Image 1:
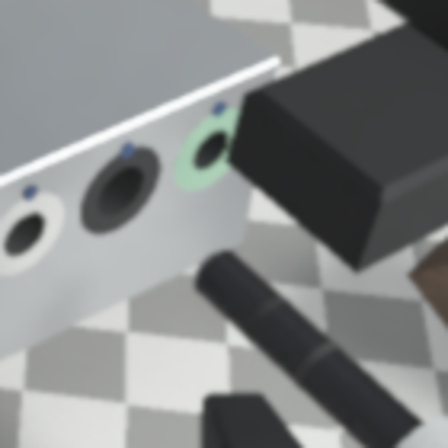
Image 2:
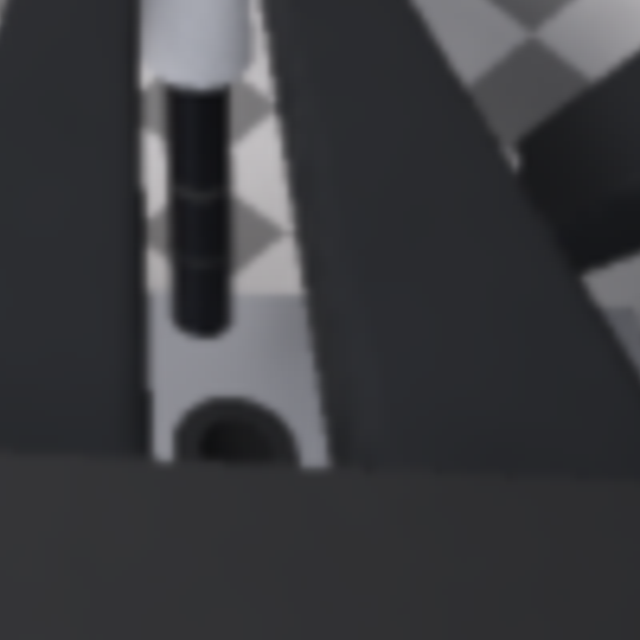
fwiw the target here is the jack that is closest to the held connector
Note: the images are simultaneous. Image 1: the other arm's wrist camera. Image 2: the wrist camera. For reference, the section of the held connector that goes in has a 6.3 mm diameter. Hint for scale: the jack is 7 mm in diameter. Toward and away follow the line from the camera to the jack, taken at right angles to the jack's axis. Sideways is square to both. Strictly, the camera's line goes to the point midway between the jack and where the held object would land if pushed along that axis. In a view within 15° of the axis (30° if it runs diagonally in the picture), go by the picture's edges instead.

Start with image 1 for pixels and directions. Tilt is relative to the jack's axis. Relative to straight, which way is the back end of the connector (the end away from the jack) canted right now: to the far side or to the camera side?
Far side
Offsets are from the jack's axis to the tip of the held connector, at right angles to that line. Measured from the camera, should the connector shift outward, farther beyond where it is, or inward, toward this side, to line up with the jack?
Inward
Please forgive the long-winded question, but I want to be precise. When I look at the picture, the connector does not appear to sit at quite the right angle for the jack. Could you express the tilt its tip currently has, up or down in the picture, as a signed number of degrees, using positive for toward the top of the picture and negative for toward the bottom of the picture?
+3°
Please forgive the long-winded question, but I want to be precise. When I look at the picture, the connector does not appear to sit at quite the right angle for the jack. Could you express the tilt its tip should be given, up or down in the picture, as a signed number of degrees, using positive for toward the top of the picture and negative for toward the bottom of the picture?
-3°
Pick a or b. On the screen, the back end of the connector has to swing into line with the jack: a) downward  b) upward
b
